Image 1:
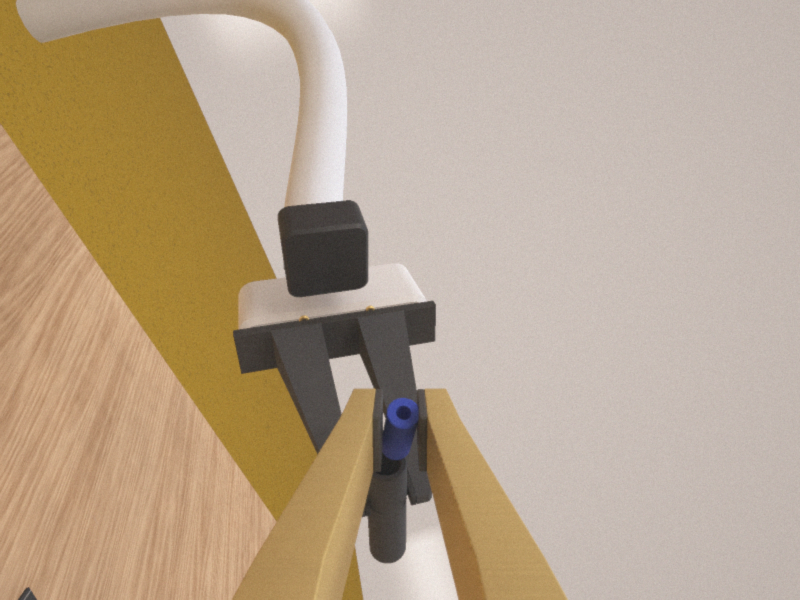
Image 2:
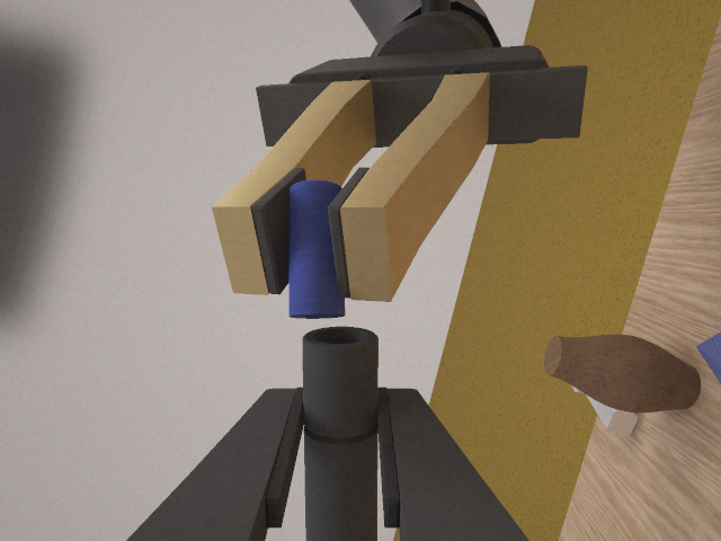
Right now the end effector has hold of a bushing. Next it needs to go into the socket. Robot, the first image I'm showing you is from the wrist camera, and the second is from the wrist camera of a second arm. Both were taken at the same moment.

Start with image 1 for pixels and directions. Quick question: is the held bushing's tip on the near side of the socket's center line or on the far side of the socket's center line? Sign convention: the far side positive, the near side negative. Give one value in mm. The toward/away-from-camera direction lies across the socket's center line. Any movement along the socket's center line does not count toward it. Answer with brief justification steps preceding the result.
Image 1: tip at (395, 445), socket at (385, 462)
Image 2: tip at (317, 316), socket at (340, 335)
Let g be the gap along the axis, d the offset away from image 1's camera, and s the offset to the right in image 1
s ≈ 3.3 mm
In image 1 it looks 5.5 mm out along the axis: 0.63 g + 0.77 d - 0.01 s = 5.5
In image 2 it looks 3.5 mm out along the axis: 0.96 g - 0.27 d + 0.08 s = 3.5
Solving: g = 4.4 mm, d = 3.6 mm
So: 3.6

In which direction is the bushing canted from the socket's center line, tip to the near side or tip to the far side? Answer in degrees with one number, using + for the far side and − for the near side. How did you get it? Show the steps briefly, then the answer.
If it were straight, the bushing would be seen about 41° from end-on
It's seen about 24° from end-on
Its tail end leans 41 - 24 = 17° to the near side, so its tip points to the far side
So: 17

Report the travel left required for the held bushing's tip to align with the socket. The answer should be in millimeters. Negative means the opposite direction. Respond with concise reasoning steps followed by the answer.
Tip at (395, 445), socket at (385, 462)
Gap along the axis ≈ 4.4 mm
Pushed straight in, it lands at (395, 454)
Its miss has a component of 9.9 px right
Scale that way ≈ 2.96 px/mm
Offset = 9.9 / 2.96 = 3.3 mm
So: 3.3

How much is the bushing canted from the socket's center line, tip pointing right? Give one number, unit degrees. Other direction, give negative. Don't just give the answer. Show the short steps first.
Tip at (395, 445)
20 mm back along its center line: (402, 418)
If it were straight, that would be at (395, 401)
The difference has a component of 6.4 px right
At about 3.23 px/mm, that's 6.4 / 3.23 = 2.0 mm
Its tail end leans asin(2.0 / 20) = 6° that way, so its tip points left
So: -6
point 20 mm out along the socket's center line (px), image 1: (384, 420)
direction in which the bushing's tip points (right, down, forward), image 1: [-0.11, 0.62, 0.77]
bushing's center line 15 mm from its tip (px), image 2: (316, 235)
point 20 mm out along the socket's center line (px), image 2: (339, 228)
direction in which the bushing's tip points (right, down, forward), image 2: [0.02, 0.98, -0.18]
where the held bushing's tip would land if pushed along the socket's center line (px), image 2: (317, 339)

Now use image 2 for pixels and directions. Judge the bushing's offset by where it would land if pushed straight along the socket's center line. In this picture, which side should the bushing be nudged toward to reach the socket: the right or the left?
It should be nudged toward the right.

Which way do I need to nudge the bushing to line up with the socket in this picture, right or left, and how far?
Right, 4.2 mm
